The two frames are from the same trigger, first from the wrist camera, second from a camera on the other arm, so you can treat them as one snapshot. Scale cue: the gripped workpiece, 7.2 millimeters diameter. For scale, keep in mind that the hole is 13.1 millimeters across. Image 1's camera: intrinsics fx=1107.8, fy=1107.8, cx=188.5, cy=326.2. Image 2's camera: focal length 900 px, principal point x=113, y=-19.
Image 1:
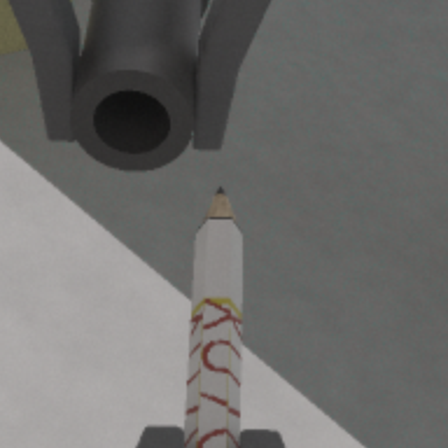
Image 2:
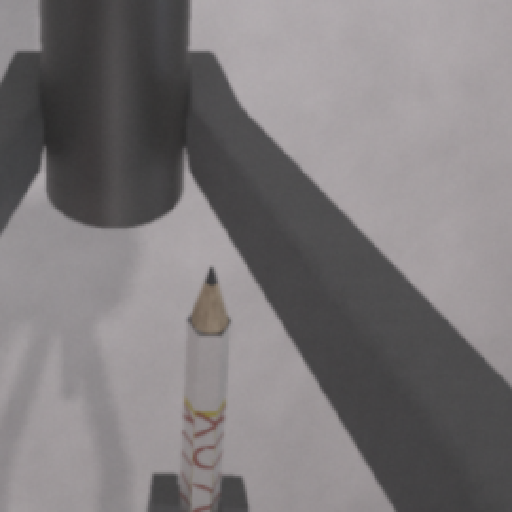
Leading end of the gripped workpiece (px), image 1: x=221, y=188
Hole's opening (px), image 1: x=131, y=122
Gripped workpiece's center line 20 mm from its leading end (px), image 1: x=217, y=275
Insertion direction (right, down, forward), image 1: [0.04, -0.72, 0.69]
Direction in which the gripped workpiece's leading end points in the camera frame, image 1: [0.04, -0.72, 0.69]
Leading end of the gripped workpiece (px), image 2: x=212, y=268
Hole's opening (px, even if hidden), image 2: x=114, y=184
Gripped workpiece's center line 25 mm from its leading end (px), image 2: x=205, y=384
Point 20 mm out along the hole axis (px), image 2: x=114, y=286
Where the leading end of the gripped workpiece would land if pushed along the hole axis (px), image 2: x=216, y=184
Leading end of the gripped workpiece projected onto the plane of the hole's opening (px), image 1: x=223, y=127
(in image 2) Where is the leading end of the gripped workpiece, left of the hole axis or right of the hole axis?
Right
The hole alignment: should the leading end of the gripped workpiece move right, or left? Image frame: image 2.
Left
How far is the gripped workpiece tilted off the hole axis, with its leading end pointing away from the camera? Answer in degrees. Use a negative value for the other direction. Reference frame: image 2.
0.0
